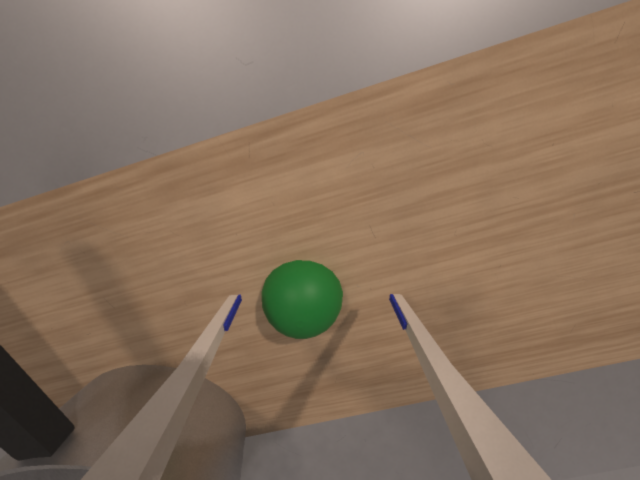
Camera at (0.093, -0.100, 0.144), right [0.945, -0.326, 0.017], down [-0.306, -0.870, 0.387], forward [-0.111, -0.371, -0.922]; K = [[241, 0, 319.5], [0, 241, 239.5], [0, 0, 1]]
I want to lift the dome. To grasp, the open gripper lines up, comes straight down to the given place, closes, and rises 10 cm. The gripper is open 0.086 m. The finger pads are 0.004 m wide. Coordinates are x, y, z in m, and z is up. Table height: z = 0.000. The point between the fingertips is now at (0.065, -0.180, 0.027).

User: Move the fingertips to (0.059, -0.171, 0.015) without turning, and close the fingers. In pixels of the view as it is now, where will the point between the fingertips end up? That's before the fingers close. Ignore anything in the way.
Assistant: (300, 276)

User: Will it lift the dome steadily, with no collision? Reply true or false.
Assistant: false

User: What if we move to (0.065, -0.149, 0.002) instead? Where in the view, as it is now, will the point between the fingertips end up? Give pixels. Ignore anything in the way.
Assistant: (299, 234)

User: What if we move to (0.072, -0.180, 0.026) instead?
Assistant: (326, 292)
